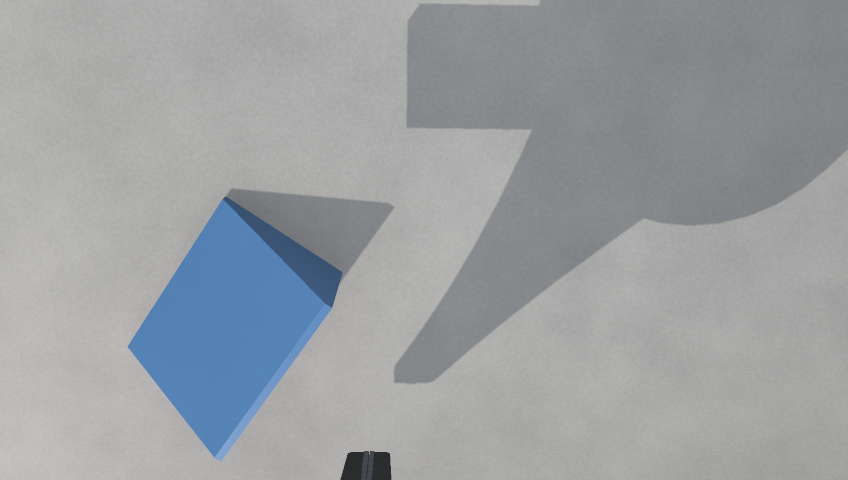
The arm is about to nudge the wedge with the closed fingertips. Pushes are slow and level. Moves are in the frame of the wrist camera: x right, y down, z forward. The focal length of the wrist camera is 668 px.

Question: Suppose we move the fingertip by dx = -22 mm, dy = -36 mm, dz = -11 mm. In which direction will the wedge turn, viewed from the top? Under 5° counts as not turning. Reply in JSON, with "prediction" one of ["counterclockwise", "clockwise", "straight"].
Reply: {"prediction": "counterclockwise"}

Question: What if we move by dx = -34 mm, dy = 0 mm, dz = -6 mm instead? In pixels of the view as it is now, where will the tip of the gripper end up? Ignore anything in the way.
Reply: [235, 465]
